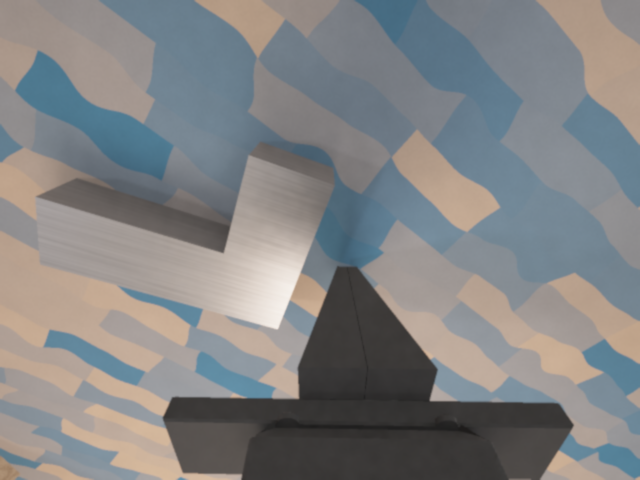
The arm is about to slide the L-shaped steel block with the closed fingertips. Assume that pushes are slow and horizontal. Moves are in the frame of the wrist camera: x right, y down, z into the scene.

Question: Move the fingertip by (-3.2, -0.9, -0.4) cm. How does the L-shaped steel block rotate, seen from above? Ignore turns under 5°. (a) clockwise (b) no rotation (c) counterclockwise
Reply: b

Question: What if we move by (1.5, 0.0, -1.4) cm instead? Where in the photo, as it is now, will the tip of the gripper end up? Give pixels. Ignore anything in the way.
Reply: (388, 281)

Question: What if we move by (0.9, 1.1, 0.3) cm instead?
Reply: (366, 303)

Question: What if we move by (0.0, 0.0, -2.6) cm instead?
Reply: (352, 287)
